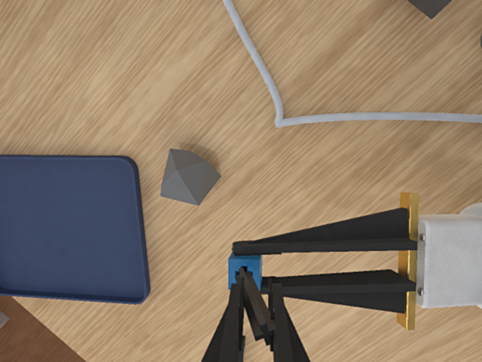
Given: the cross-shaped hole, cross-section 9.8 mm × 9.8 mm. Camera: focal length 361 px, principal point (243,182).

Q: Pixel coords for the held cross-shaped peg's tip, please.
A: (242,275)

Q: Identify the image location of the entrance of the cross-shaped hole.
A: (244,275)

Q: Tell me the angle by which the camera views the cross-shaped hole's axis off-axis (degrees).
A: 19°

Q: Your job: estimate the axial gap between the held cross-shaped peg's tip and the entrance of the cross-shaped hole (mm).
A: 9.6 mm

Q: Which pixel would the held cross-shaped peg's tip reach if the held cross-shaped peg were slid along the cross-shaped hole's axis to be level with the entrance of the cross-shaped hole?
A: (244,269)

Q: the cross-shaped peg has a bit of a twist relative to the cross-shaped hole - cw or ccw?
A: ccw

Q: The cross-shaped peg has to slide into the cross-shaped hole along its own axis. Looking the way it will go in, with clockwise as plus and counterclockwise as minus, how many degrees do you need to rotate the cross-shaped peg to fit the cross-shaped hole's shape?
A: +18°

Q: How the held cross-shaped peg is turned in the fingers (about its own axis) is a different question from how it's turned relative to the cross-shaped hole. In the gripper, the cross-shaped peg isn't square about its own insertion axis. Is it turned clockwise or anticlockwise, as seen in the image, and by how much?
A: anticlockwise, 18°

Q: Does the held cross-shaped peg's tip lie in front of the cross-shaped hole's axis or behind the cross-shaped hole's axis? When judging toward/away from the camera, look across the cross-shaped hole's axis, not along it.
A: in front

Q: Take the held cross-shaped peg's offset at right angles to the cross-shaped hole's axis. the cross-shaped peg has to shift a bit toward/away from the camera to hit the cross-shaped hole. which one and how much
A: away, 3.0 mm

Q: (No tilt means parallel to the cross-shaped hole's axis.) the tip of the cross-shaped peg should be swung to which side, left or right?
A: right

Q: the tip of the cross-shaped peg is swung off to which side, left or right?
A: left

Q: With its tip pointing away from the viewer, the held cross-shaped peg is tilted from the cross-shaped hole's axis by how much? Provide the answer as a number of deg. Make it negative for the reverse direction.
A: 5
